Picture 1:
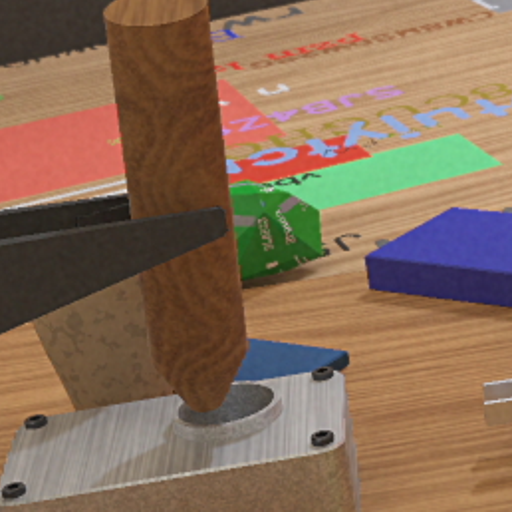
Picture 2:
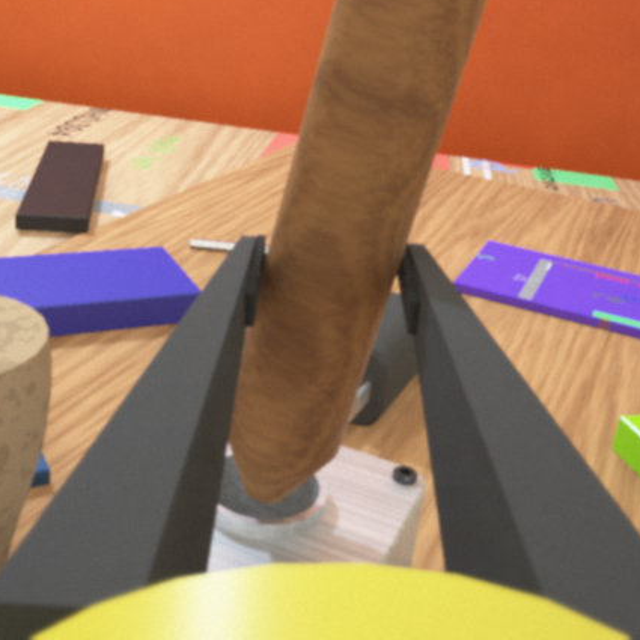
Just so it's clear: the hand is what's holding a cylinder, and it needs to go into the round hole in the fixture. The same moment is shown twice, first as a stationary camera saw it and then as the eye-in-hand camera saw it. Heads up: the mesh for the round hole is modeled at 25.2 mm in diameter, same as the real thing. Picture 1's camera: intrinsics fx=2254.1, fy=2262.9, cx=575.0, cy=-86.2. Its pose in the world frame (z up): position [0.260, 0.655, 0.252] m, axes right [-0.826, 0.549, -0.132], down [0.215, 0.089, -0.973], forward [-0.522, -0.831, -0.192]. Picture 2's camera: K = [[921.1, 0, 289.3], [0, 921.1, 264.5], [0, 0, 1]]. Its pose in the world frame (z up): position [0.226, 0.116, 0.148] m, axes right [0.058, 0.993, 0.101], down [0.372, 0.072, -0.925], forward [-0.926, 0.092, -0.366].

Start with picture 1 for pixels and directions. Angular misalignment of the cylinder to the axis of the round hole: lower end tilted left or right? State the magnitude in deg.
left, 2.4°

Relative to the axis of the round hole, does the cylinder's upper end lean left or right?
right

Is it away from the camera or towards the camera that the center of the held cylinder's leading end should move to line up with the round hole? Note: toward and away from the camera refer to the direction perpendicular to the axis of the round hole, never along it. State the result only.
away

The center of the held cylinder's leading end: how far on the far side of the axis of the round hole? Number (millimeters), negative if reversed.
-1.7

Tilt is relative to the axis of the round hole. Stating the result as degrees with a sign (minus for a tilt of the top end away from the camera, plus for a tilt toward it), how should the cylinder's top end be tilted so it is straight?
-8.5°

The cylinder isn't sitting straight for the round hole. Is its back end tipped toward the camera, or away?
Toward

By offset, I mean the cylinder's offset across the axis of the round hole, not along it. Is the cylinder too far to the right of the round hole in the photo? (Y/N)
N

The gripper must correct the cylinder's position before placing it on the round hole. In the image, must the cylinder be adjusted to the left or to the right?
To the right
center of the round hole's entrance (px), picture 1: [225, 403]
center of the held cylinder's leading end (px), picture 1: [205, 403]
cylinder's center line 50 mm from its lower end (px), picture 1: [183, 227]
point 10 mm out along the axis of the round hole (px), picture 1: [219, 367]
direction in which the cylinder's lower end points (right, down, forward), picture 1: [0.06, 0.94, 0.32]
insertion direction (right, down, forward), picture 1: [0.13, 0.97, 0.19]
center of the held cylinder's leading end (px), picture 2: [263, 490]
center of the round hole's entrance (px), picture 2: [262, 483]
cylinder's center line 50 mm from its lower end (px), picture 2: [326, 280]
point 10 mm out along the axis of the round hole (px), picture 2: [267, 444]
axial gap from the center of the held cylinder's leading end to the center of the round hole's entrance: 2.0 mm
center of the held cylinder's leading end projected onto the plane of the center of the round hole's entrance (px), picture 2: [262, 498]
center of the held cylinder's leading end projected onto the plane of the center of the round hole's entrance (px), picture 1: [207, 410]

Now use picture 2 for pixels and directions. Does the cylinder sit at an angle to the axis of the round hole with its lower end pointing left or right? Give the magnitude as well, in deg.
left, 8.8°

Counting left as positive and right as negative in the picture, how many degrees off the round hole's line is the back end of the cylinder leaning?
-8.8°
